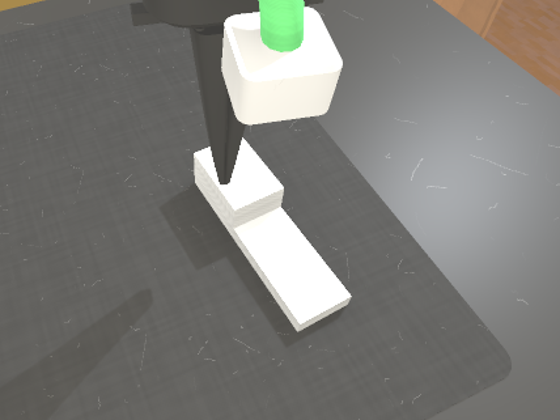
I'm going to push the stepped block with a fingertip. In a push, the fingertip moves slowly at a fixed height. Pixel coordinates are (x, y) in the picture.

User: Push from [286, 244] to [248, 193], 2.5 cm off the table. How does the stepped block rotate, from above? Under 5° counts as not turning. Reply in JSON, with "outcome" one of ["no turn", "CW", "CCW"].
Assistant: {"outcome": "no turn"}
